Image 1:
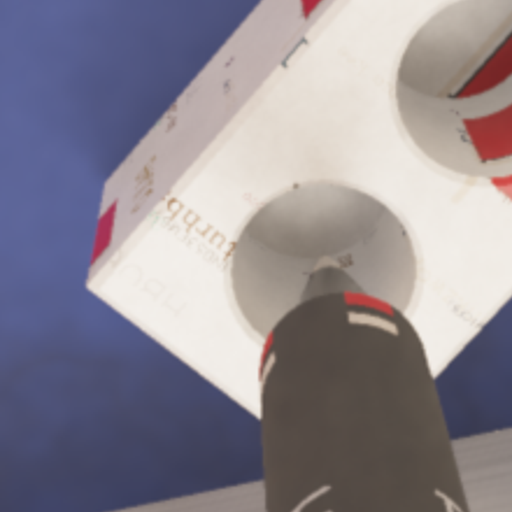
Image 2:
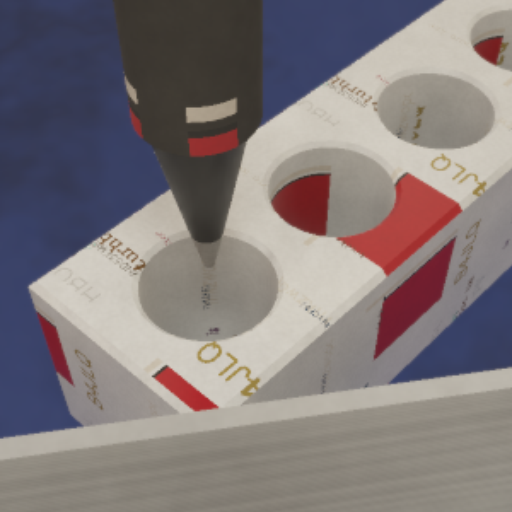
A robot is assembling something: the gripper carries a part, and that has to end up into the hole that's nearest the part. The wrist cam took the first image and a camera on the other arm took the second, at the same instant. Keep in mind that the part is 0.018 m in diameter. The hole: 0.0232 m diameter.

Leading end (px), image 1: [325, 262]
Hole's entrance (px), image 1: [324, 275]
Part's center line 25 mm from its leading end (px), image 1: [339, 348]
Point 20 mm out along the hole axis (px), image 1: [334, 342]
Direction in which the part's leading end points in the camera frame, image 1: [-0.01, -0.26, 0.97]
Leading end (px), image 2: [209, 263]
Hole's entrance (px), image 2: [208, 281]
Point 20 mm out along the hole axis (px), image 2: [200, 191]
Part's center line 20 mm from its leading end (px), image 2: [201, 171]
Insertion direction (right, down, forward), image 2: [-0.03, 0.58, 0.82]
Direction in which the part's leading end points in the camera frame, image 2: [-0.03, 0.58, 0.82]
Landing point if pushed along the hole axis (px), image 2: [209, 271]
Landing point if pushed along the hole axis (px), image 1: [324, 257]

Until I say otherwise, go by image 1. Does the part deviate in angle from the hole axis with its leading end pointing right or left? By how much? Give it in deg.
0 degrees

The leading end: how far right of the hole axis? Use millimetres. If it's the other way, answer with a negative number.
0.4

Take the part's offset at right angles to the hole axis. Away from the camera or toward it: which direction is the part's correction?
Away from the camera.

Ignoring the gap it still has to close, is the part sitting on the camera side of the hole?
Yes
